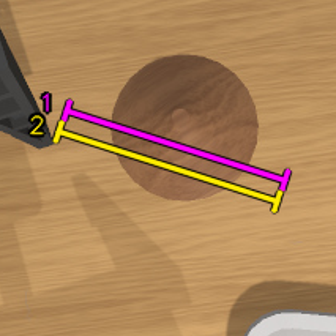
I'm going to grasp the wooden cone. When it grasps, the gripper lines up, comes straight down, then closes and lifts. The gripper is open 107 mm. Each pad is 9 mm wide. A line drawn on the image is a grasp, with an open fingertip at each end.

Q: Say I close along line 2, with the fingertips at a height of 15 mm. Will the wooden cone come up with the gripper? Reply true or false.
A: false
